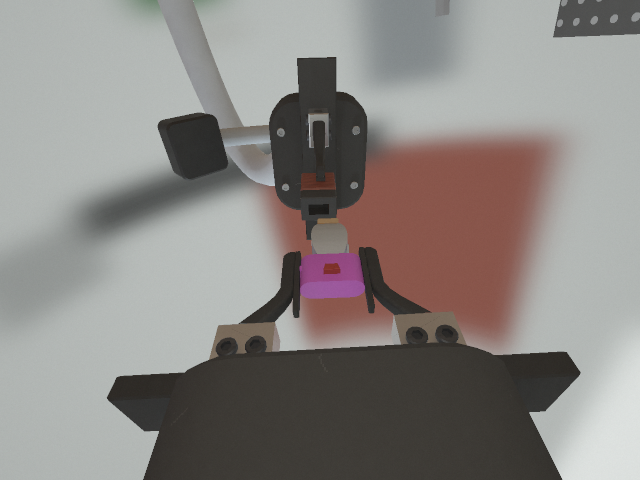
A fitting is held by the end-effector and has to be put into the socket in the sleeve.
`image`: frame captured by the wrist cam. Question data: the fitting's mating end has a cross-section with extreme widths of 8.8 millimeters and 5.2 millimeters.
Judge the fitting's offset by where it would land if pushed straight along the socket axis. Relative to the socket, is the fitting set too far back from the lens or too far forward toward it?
Too far back from the lens, 3.3 mm.
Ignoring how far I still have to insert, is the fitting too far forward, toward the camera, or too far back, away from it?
It's too far back.
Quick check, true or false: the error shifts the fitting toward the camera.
False
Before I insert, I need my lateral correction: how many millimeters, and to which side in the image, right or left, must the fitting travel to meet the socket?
3.6 mm, left
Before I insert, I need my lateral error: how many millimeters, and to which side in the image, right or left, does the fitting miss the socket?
3.6 mm, right
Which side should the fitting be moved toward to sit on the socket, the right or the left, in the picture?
left
